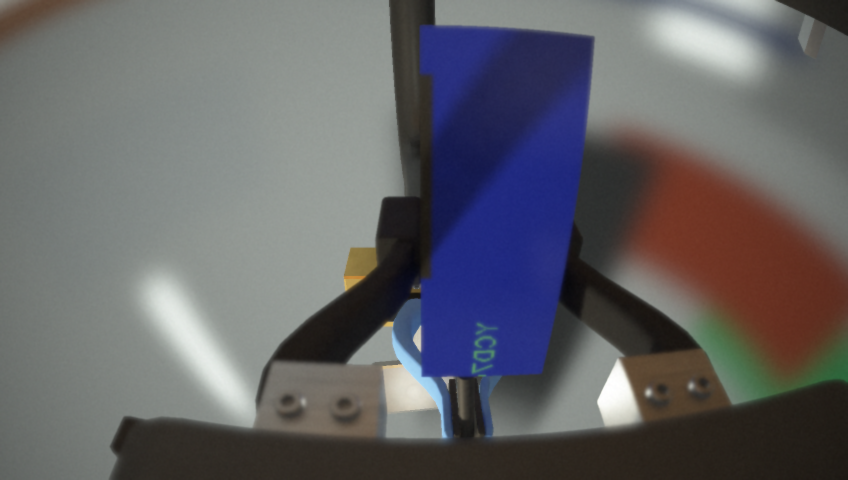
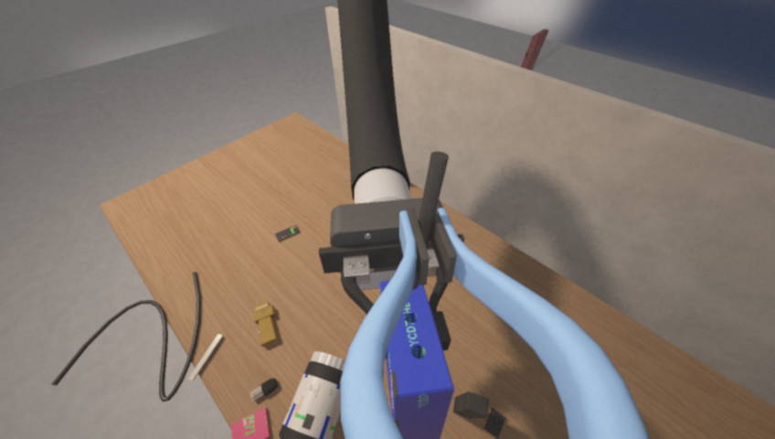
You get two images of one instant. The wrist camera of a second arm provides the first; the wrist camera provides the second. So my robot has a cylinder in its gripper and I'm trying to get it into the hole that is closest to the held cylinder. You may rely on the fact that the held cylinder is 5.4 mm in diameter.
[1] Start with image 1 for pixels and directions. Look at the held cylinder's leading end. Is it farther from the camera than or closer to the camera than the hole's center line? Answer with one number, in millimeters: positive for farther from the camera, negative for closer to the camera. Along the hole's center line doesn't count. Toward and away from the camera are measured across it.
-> 2.2
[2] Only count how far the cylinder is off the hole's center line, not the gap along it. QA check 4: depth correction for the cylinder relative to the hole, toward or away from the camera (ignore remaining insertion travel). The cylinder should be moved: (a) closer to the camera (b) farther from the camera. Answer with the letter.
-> a
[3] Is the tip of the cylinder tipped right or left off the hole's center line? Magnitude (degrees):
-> 4 degrees left
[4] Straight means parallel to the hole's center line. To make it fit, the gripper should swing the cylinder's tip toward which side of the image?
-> Right
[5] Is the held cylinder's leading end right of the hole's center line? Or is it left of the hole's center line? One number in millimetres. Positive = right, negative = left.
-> -1.2
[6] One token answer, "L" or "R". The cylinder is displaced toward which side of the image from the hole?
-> L
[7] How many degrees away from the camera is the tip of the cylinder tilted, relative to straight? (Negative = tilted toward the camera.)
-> -5°
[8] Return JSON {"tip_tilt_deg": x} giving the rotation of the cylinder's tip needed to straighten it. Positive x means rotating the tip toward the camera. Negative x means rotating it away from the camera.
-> {"tip_tilt_deg": -5}
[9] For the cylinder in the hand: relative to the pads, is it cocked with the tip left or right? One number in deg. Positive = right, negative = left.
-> -5
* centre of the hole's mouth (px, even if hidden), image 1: (476, 303)
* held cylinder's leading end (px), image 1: (465, 373)
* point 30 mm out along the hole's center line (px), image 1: (468, 381)
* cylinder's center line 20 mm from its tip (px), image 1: (466, 409)
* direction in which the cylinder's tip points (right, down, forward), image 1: [-0.08, -0.83, -0.54]
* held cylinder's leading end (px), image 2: (412, 284)
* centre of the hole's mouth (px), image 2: (411, 317)
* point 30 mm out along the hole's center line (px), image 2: (413, 278)
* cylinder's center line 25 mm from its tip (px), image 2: (420, 246)
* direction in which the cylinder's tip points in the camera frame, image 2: [-0.06, 0.76, 0.65]
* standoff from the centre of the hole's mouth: 28.6 mm
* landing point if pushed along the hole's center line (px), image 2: (410, 321)
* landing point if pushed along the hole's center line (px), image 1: (472, 297)
